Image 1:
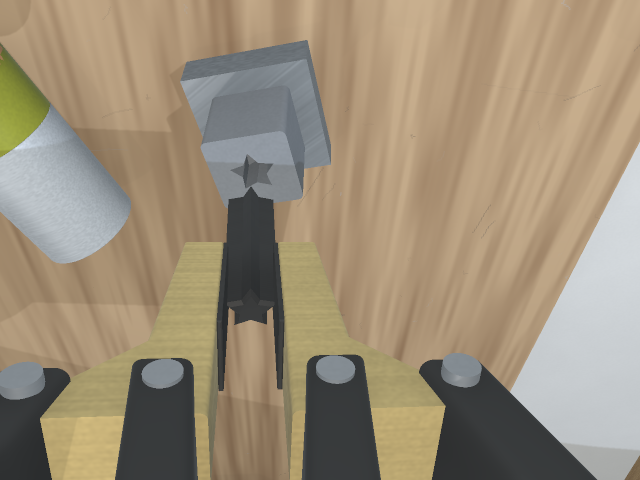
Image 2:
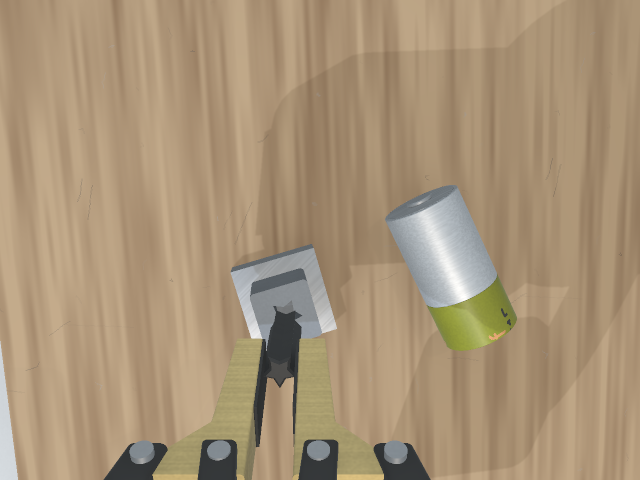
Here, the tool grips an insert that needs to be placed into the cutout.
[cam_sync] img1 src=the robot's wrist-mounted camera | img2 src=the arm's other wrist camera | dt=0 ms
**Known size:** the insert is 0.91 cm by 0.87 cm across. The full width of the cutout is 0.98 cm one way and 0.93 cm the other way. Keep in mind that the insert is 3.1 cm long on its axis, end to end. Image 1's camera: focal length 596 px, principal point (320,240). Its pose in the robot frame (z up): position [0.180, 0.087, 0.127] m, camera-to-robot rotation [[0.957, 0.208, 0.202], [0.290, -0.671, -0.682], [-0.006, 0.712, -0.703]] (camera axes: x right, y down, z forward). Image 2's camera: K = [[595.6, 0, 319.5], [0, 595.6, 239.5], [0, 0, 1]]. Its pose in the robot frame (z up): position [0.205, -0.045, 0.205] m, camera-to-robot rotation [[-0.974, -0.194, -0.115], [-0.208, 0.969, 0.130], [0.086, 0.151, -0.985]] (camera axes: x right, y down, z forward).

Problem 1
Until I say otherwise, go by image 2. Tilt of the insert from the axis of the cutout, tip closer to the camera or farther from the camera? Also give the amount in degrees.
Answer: 6.1° closer
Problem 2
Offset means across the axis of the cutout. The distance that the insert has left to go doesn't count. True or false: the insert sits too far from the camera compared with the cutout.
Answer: False
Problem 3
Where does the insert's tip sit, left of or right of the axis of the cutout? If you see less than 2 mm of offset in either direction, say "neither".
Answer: neither
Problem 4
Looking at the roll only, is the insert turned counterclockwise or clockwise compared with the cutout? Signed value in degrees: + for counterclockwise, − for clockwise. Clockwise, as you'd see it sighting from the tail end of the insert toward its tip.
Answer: -15.6
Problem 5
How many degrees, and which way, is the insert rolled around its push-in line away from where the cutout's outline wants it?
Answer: 15.6° clockwise.
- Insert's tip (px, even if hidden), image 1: (251,203)
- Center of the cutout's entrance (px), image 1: (253,172)
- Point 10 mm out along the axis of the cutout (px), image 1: (249,203)
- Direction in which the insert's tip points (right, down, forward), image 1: [-0.09, -0.63, 0.77]
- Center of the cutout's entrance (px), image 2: (286,315)
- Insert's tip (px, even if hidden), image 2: (286,321)
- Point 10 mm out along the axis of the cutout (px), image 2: (287,324)
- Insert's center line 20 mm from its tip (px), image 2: (282,351)
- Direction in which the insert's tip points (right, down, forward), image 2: [0.00, -0.26, 0.96]
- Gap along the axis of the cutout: 9.3 mm
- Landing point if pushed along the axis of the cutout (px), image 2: (285,313)
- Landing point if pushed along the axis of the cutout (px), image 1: (254,175)
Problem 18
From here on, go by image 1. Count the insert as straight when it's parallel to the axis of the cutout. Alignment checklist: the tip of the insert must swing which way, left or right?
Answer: right
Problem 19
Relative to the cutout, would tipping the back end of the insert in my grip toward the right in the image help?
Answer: No
